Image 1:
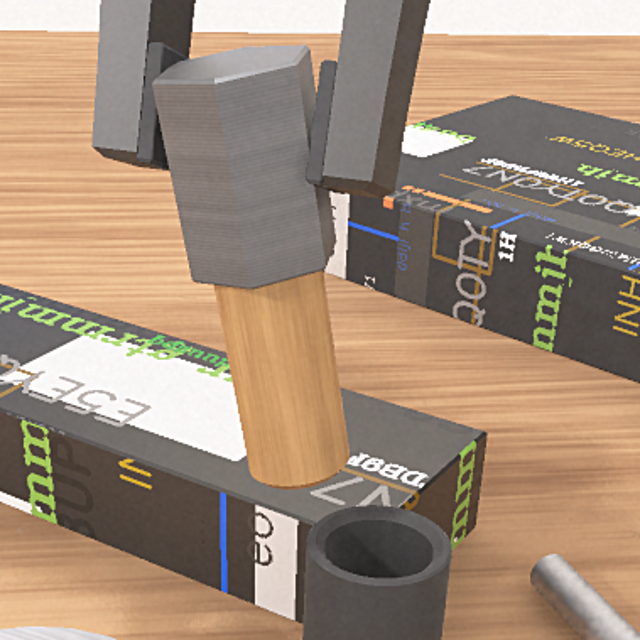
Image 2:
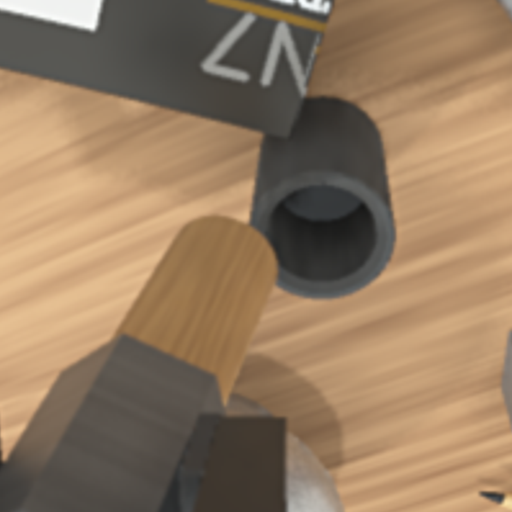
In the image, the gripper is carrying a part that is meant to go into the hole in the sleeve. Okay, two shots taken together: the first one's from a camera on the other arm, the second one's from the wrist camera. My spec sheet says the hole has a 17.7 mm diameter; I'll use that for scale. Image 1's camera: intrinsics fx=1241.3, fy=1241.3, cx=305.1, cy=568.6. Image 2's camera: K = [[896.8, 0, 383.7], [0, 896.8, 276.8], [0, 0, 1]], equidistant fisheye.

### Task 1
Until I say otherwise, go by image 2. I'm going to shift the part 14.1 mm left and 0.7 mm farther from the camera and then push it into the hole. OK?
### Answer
No. That move goes the wrong way. Tilt the part's rear end 10.6° right, pivoting on its leading end. Move the part 14.1 mm right and 0.7 mm farther from the camera. Then push it straight in.
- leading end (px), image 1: [300, 469]
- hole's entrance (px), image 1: [379, 542]
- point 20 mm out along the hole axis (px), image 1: [388, 430]
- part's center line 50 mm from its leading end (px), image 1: [246, 149]
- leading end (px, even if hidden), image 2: [226, 259]
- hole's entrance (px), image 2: [321, 239]
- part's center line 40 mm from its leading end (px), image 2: [131, 444]
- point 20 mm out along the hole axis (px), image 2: [321, 311]
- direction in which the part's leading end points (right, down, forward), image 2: [0.13, -0.53, 0.84]
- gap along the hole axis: 9.5 mm
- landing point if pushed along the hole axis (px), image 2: [231, 227]
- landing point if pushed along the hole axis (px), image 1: [299, 520]
